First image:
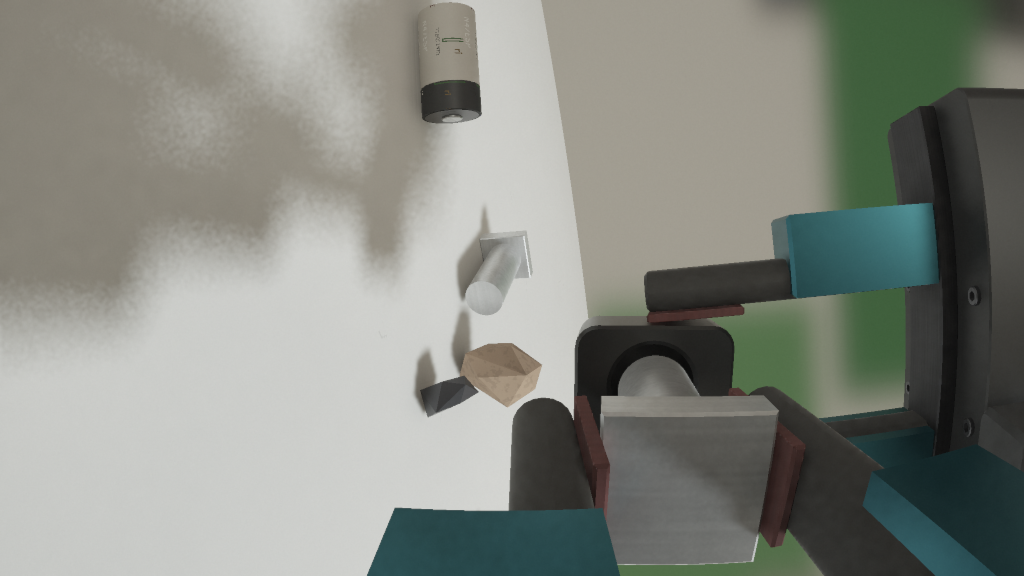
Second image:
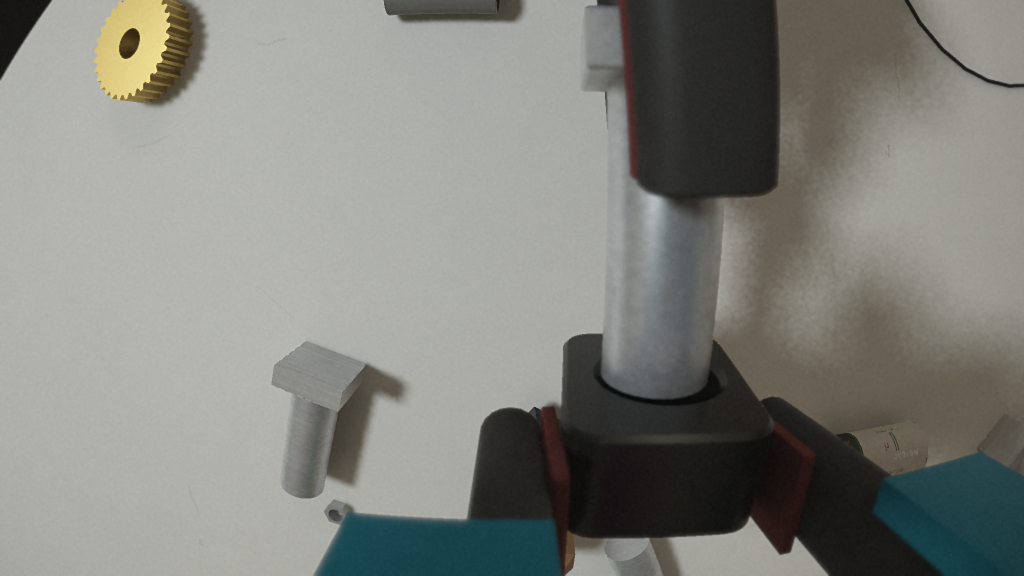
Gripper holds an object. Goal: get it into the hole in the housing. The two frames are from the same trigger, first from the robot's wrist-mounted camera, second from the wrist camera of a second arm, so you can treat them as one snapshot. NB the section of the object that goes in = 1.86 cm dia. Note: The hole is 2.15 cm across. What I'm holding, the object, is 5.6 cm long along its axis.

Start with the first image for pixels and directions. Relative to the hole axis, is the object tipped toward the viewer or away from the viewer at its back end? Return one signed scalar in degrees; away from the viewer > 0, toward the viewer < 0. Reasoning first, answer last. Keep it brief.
If it were straight, the object would be seen about 17° from end-on
It's seen about 17° from end-on
Its back end leans 17 - 17 = 0°
So: 0
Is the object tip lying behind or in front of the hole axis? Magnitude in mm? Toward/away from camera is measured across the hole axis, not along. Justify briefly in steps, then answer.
The first image: tip at (654, 391), hole at (652, 386)
The second image: tip at (654, 373), hole at (660, 373)
Let g be the gap along the axis, d the offset away from the first image's camera, and s the offset to the right in the first image
s ≈ 0.0 mm
In the first image it looks 1.2 mm out along the axis: 0.28 g + 0.96 d = 1.2
In the second image it looks -0.1 mm out along the axis: 0.91 g - 0.22 d - 0.36 s = -0.1
Solving: g = 0.2 mm, d = 1.2 mm
So: behind, 1.2 mm
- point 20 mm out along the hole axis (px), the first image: (660, 411)
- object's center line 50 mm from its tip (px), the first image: (679, 477)
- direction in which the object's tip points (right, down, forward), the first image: [0.19, -0.08, 0.98]
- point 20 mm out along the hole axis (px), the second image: (669, 259)
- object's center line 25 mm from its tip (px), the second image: (664, 228)
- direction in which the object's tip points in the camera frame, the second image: [0.02, 0.96, 0.27]
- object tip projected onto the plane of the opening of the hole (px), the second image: (654, 374)
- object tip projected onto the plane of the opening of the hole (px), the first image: (654, 391)
